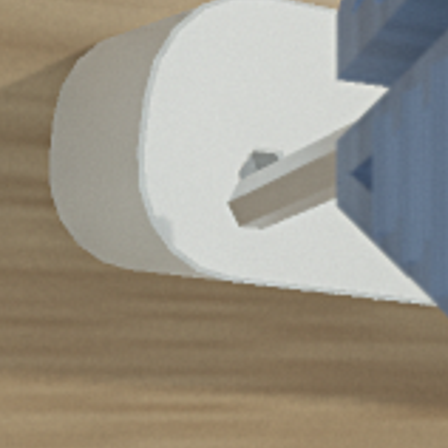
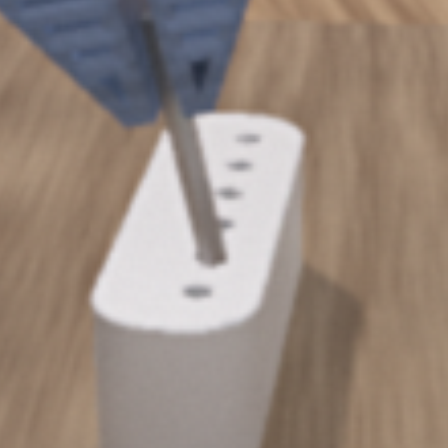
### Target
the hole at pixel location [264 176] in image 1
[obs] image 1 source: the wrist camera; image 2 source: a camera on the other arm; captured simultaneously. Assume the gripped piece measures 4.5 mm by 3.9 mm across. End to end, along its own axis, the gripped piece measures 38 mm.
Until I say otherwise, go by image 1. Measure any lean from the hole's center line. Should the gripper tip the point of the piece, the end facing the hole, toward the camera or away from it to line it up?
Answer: Away from it
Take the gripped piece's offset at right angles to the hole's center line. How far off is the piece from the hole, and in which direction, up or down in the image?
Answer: 2.5 mm down
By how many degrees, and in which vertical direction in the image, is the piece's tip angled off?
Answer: 12° down
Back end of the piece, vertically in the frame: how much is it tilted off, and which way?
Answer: 12°, up
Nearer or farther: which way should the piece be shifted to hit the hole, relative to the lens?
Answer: Farther
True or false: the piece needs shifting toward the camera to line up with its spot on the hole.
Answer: False
